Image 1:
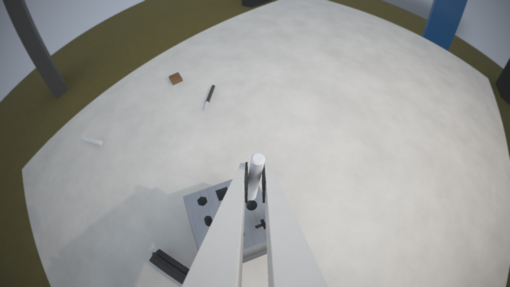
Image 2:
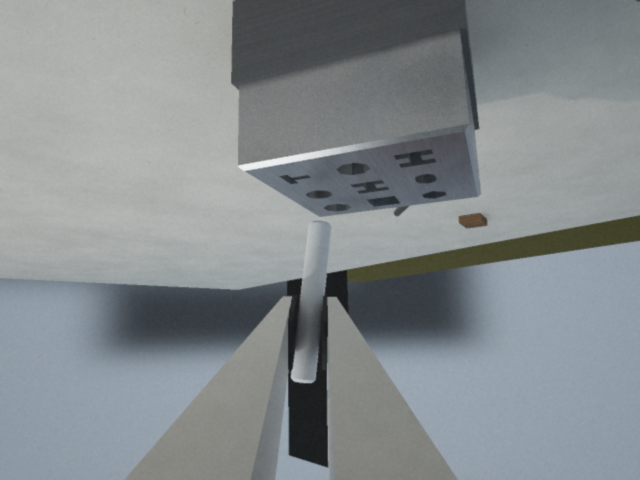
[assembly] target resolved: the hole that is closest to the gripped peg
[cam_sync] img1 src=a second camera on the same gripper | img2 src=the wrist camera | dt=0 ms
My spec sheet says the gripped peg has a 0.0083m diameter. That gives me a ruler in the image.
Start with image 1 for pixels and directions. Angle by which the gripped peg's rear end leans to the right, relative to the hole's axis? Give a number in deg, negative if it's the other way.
7
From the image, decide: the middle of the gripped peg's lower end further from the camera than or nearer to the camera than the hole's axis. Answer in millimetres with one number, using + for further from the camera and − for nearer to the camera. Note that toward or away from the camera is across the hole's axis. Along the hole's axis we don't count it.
4.2
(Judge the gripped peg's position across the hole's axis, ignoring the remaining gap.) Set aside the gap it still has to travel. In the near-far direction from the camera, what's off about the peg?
It's too far from the camera.
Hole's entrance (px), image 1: (251, 205)
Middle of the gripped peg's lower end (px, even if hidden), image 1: (250, 196)
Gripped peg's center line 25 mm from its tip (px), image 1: (253, 182)
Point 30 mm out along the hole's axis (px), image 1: (249, 190)
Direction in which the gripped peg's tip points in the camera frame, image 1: [-0.09, 0.60, 0.79]
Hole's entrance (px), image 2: (319, 194)
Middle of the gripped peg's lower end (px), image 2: (320, 222)
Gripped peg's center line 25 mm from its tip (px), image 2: (312, 291)
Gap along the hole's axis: 9.3 mm
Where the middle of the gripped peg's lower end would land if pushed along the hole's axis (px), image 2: (319, 198)
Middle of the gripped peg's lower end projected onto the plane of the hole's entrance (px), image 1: (251, 200)
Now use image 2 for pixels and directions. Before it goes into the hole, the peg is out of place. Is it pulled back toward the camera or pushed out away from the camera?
Pushed out
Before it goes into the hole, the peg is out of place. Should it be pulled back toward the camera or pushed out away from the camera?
Pulled back
